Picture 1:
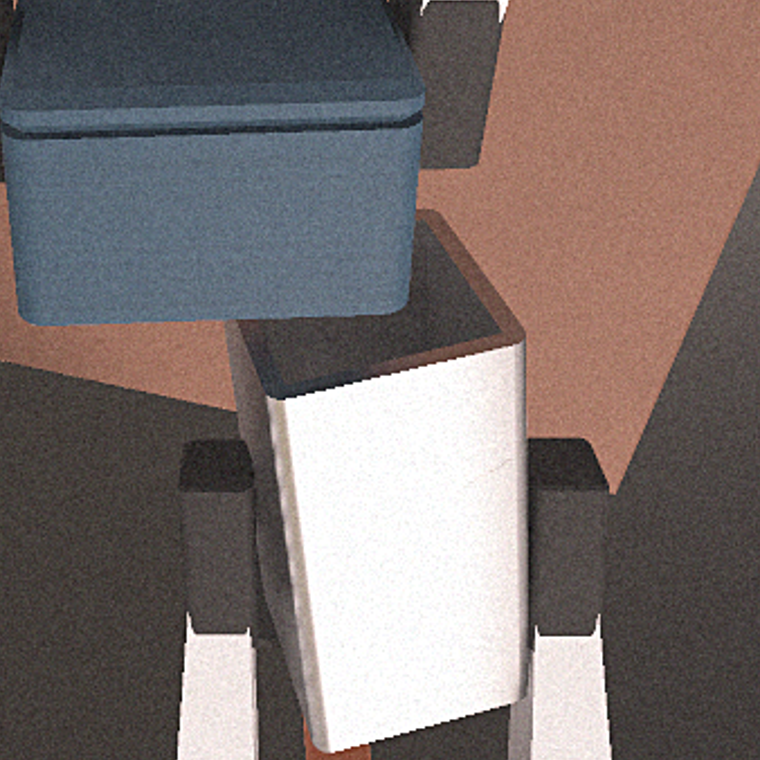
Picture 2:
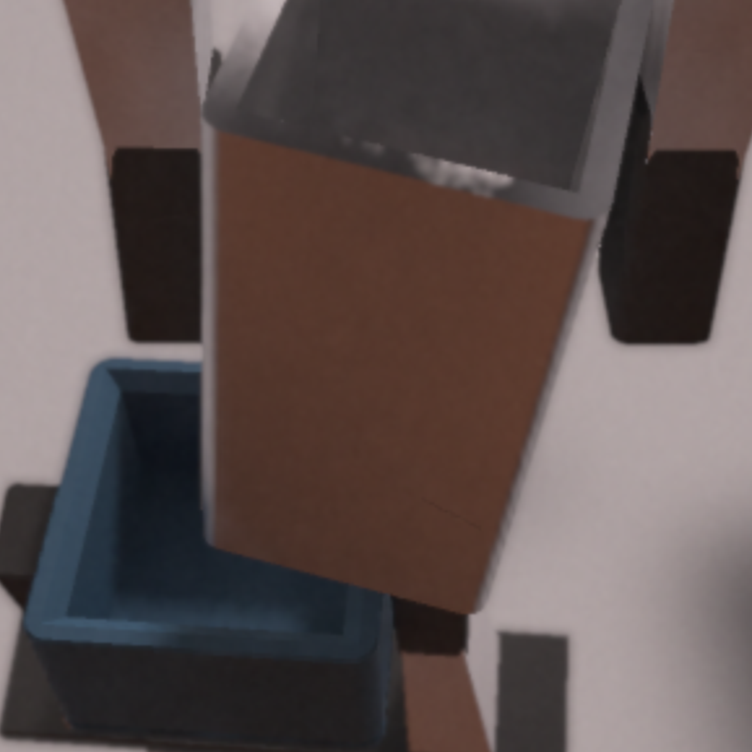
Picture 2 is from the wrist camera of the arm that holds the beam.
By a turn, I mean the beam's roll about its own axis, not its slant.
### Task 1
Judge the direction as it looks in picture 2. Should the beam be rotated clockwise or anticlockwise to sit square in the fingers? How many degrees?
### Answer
anticlockwise, 14°

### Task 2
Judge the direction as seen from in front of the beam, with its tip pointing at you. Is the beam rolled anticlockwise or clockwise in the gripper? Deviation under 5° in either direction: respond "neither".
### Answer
anticlockwise

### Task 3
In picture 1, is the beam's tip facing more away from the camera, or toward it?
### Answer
toward

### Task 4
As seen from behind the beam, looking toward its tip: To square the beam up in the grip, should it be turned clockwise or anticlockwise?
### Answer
anticlockwise

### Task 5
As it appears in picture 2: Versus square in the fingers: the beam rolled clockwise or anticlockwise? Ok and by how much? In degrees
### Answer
clockwise, 14°
